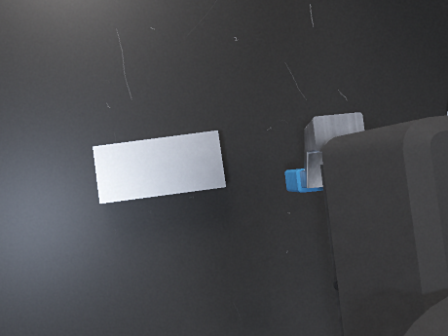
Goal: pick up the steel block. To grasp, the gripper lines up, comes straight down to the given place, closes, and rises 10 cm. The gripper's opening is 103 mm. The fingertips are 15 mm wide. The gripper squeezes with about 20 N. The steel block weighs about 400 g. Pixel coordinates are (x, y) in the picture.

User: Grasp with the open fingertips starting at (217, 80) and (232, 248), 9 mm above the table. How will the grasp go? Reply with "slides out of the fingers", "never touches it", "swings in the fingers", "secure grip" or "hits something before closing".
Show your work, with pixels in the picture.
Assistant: Way in: clear.
The fingers overlap it by 12 mm from their tips.
Width at the pads: 32 mm
Once gripped, the pads press on it head-on.
Weight: about 400 g
Center of mass: (158, 167), 36 mm horizontally from the middle of where it's gripped
The pads can hold that.
Answer: secure grip
